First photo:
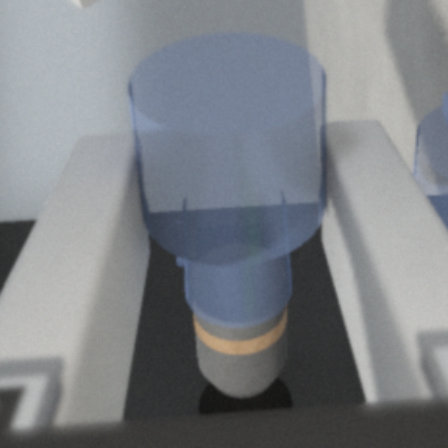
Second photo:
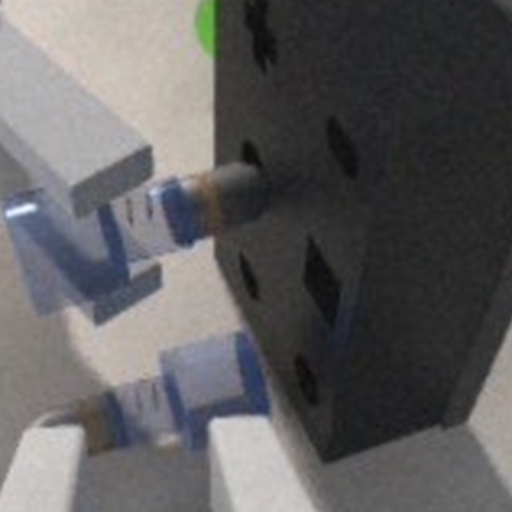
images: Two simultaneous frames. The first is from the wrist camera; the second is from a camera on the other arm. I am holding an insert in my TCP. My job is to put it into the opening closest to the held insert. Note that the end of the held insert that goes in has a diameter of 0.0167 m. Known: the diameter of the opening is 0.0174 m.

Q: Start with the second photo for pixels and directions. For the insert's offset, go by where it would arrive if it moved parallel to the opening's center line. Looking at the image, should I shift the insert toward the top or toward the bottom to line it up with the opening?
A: Shift it toward the top of the image.
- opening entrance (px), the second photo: (253, 171)
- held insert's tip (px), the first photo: (243, 373)
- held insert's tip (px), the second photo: (261, 188)
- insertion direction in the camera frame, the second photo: [0.93, -0.31, 0.18]
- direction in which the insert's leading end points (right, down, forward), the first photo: [0.01, 0.84, 0.54]
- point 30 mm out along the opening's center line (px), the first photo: (239, 285)
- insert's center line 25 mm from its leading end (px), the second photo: (171, 214)
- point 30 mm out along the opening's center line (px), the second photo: (147, 202)
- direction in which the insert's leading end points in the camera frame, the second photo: [0.93, -0.31, 0.18]
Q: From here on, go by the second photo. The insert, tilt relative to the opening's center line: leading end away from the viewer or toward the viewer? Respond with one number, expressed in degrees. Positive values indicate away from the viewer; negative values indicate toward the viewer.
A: 0
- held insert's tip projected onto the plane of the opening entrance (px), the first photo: (243, 375)
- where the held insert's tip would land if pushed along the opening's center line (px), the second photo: (263, 188)
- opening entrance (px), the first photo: (245, 404)
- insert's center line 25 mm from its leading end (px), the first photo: (238, 276)
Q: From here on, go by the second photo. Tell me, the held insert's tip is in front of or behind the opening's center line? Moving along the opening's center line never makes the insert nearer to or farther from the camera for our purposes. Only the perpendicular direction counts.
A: in front
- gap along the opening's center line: 0.7 mm
